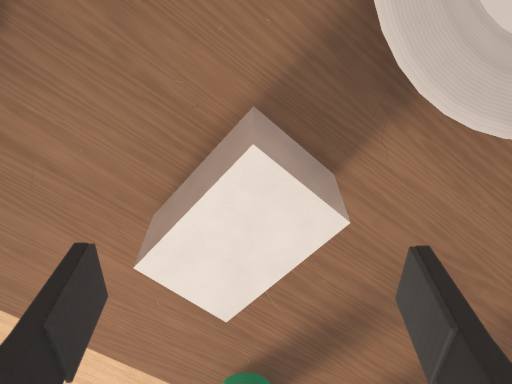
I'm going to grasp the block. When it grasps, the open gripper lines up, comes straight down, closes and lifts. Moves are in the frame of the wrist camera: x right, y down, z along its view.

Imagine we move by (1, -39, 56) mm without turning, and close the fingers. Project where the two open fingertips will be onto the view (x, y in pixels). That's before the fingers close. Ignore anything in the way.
(156, 150) and (355, 152)

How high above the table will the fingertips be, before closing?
54 mm

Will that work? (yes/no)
no
